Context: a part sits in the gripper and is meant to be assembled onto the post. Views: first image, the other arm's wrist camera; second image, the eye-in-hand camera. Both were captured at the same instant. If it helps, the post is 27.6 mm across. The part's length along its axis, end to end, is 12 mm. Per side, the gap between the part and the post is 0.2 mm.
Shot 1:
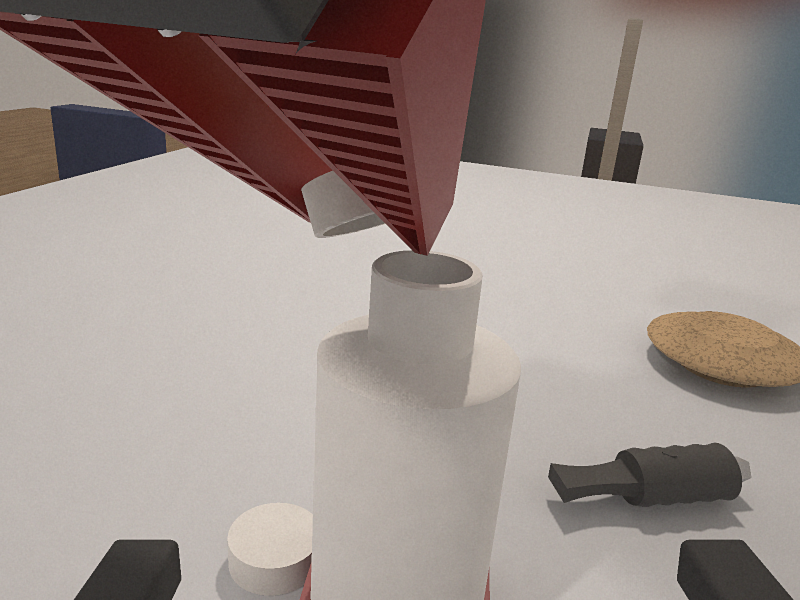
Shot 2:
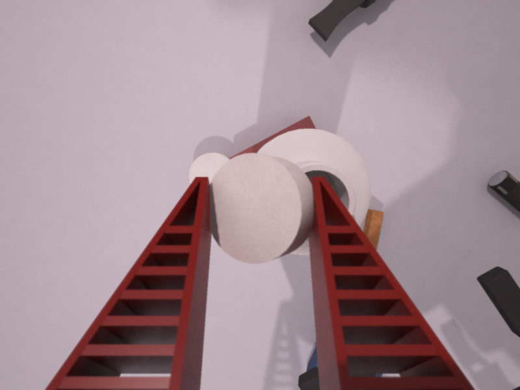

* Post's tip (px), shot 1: (427, 267)
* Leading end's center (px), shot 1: (375, 220)
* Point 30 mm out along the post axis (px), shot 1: (438, 145)
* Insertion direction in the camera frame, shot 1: [-0.07, 0.92, 0.39]
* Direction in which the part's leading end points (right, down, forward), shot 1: [0.28, 0.96, 0.01]
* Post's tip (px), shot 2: (316, 202)
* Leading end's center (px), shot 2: (269, 206)
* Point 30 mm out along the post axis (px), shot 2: (335, 221)
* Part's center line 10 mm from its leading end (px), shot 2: (253, 208)
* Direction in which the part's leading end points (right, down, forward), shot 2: [0.49, -0.01, 0.87]
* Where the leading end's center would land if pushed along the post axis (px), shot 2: (268, 202)
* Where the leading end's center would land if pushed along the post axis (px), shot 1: (373, 251)
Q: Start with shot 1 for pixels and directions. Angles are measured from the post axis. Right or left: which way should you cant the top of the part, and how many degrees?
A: Right, 21 degrees
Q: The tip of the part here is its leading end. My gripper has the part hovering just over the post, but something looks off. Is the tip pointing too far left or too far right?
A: Too far right.
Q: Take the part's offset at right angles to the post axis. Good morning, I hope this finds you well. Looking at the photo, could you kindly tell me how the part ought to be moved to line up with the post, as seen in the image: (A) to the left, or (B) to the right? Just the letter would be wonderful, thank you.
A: B
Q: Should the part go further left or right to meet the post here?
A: right
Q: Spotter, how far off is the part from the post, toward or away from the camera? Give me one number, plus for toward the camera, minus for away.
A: -9.1 mm
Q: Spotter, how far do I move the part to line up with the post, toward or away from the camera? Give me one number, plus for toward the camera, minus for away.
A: +9.1 mm
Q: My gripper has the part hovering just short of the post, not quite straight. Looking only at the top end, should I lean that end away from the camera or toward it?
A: Toward the camera.
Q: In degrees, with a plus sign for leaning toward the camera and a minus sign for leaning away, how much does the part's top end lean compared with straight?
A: -22°
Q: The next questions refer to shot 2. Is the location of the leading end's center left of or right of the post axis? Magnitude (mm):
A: Left, 16.6 mm
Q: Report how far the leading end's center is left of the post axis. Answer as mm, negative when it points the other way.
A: 16.6
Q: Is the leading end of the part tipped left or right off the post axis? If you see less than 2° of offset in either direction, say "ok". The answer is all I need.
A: Right
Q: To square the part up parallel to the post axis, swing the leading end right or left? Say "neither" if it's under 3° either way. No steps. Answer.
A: Left
